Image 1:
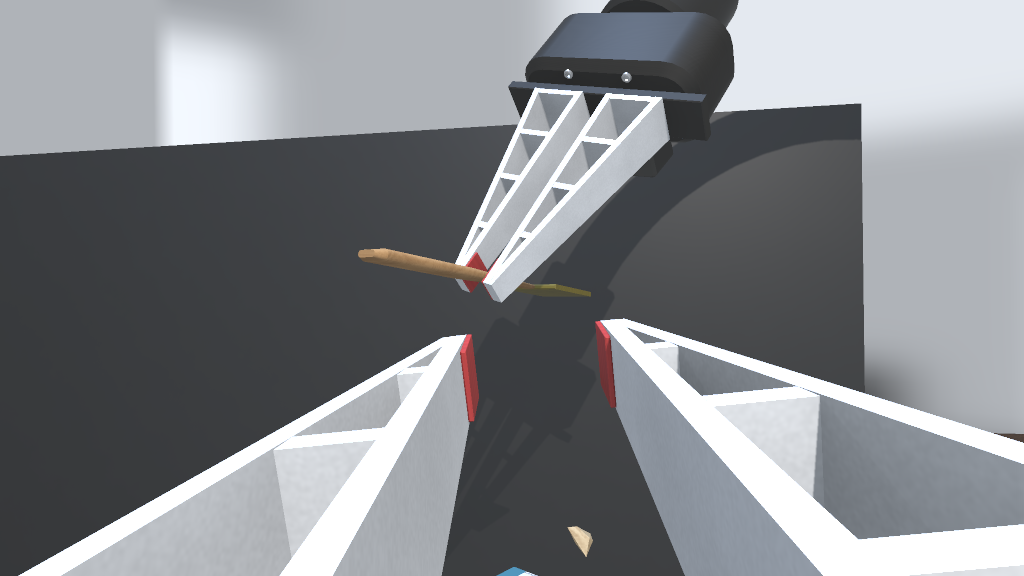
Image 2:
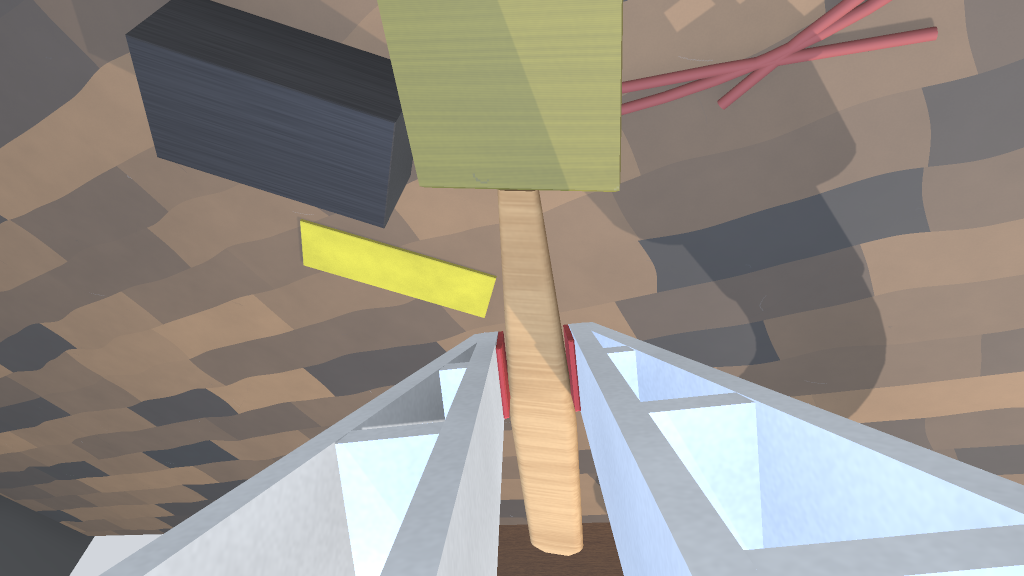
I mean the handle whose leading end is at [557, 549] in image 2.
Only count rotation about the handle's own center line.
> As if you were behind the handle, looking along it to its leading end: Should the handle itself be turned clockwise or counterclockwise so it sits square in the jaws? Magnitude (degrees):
15 degrees counterclockwise

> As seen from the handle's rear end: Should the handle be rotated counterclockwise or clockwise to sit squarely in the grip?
Counterclockwise

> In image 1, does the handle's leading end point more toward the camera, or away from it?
Toward

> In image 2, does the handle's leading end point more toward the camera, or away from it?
Away

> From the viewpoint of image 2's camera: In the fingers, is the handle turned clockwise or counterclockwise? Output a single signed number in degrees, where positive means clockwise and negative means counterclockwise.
15
